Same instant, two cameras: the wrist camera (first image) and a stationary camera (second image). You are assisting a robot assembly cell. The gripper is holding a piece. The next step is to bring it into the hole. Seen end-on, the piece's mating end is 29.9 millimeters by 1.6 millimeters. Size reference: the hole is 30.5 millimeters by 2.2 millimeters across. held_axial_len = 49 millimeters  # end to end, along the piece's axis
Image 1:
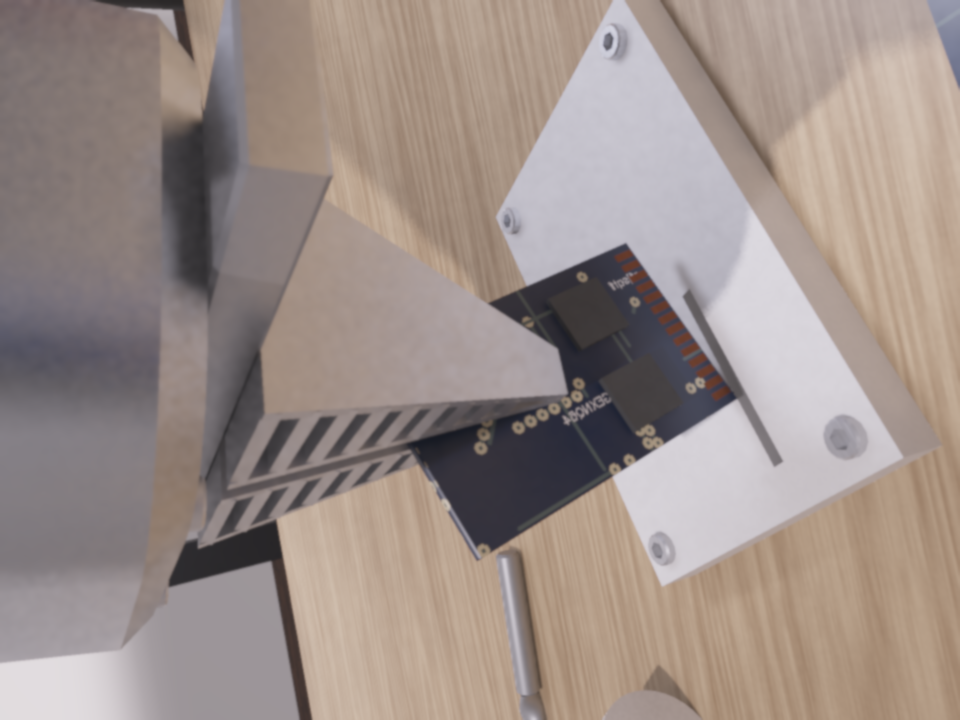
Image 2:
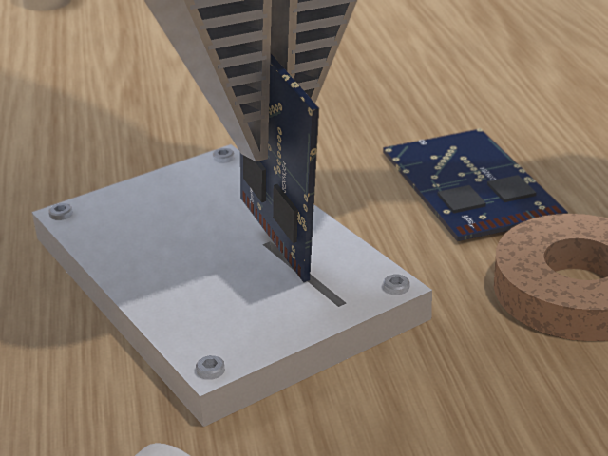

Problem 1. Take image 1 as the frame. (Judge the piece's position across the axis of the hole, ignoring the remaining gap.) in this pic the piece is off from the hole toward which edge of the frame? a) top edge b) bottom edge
a
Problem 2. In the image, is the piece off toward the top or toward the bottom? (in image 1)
Top
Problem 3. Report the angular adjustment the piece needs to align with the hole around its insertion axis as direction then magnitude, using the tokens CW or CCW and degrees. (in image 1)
CCW 4.2
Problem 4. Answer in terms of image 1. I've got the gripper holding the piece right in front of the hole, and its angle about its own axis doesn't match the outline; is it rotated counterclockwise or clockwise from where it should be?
It's rotated 4.2° clockwise from where it should be.
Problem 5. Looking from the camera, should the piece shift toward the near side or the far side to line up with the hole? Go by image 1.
Near side
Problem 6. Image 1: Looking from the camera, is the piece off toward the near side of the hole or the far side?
Far side
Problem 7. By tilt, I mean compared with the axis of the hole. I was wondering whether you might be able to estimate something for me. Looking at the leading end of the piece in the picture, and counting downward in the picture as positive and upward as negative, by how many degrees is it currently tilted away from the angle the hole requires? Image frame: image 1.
-14.2°
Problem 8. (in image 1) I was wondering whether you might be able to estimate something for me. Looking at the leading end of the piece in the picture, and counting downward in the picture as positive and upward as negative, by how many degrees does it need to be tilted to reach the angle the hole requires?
+14.2°
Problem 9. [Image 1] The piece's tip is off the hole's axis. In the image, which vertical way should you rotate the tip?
Down
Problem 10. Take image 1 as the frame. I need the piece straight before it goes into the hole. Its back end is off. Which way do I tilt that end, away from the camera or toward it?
Away from the camera.
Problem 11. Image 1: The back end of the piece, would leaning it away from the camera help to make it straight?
Yes
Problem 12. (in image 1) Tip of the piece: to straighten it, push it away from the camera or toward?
Toward
